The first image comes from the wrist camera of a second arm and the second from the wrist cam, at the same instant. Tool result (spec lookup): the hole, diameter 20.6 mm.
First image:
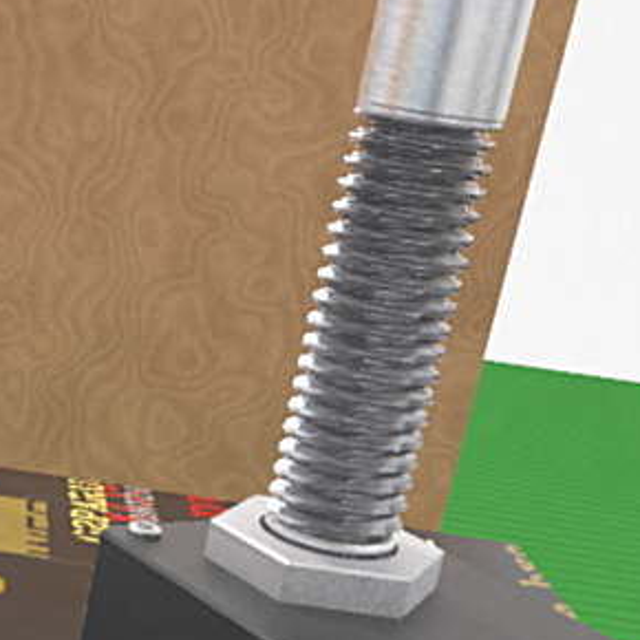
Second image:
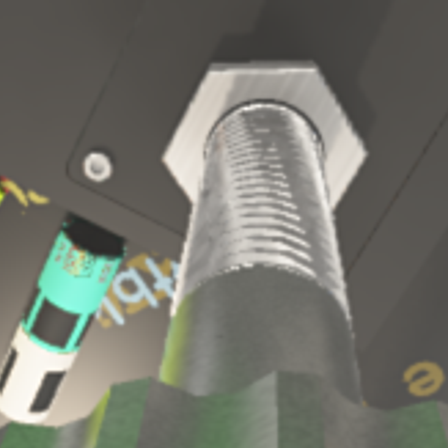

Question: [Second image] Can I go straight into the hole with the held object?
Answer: Yes. It's lined up and straight, so push it straight in.
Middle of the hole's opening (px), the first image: [328, 534]
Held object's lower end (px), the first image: [328, 533]
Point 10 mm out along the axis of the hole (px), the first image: [343, 470]
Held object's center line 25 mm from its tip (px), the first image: [367, 370]
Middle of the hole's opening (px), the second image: [264, 157]
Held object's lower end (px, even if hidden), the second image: [264, 157]
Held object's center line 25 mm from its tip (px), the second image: [262, 214]
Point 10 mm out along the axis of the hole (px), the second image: [263, 177]
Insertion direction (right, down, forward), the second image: [-0.02, -0.37, 0.93]
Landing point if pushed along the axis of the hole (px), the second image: [264, 157]
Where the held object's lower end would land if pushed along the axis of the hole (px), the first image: [328, 534]
